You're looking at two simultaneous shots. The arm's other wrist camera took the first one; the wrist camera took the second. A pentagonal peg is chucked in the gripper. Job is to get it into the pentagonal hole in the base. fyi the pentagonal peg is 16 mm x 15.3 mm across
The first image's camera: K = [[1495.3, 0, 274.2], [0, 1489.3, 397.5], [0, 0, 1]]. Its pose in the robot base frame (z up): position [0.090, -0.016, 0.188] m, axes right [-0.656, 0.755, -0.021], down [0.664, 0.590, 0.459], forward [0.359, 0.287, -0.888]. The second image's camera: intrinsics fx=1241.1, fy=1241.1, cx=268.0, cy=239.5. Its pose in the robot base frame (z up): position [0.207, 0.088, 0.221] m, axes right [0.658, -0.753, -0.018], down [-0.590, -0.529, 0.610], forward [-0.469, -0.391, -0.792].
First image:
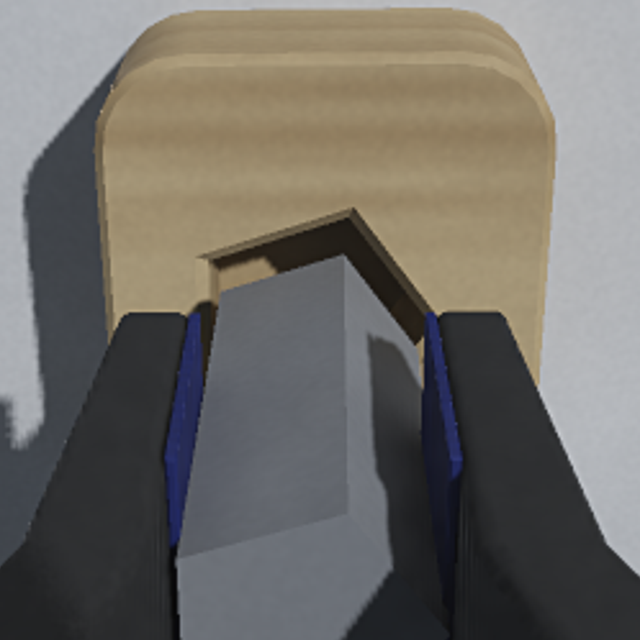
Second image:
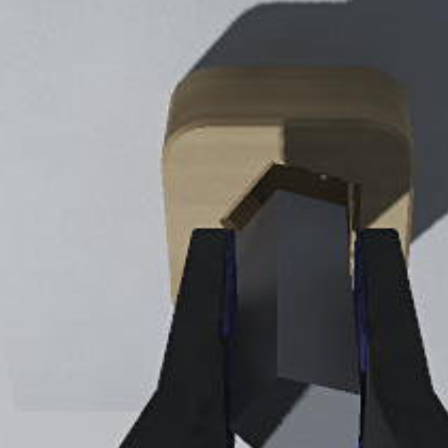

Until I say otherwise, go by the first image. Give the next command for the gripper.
It's lined up and straight, so push it straight in.
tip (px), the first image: (309, 349)
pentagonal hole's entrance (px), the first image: (309, 331)
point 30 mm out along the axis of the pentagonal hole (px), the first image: (309, 532)
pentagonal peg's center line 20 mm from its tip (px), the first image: (305, 480)
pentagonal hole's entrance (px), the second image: (296, 221)
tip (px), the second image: (296, 235)
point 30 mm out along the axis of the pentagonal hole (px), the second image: (296, 367)
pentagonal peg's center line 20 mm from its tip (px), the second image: (298, 330)
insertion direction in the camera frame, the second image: [0.02, -0.61, 0.79]
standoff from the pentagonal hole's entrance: 3.4 mm
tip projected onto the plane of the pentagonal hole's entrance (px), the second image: (296, 221)
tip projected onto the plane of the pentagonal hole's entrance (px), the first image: (309, 331)
